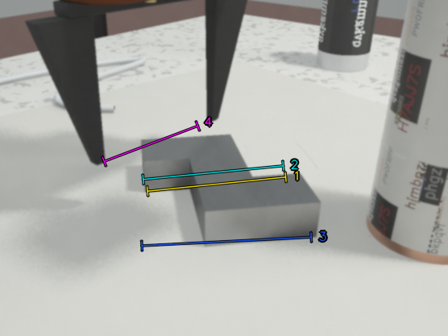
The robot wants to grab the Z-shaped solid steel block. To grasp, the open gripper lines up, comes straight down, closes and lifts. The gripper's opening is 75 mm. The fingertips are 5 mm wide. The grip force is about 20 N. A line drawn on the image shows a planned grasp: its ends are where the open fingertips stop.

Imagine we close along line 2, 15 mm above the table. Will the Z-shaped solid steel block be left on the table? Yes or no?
No
